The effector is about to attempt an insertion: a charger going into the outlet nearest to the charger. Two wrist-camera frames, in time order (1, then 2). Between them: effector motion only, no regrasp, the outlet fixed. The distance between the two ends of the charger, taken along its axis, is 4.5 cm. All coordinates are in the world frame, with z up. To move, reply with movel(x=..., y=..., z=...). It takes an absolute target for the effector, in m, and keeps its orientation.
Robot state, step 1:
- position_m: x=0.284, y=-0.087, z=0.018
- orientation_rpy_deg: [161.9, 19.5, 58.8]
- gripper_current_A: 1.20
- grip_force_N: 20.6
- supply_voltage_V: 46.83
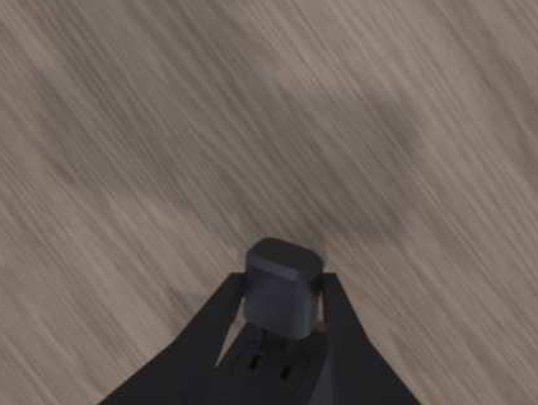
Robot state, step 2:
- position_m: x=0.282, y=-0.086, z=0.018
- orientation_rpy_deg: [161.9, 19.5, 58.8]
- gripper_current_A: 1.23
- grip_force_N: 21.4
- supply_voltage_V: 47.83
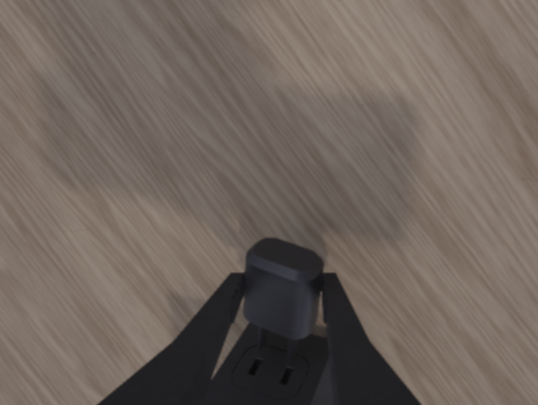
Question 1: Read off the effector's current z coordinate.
0.018 m
